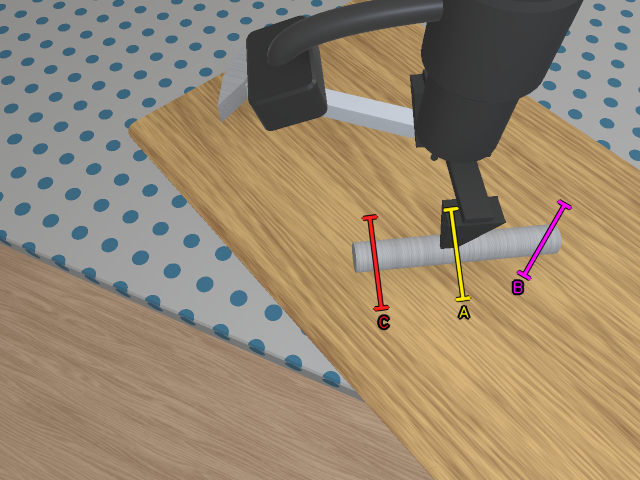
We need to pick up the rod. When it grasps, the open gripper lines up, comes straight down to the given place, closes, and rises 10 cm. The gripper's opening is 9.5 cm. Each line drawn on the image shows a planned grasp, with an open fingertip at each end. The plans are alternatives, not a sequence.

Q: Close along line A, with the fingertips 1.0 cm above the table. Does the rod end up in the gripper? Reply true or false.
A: true

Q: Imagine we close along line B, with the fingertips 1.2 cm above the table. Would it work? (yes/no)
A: no
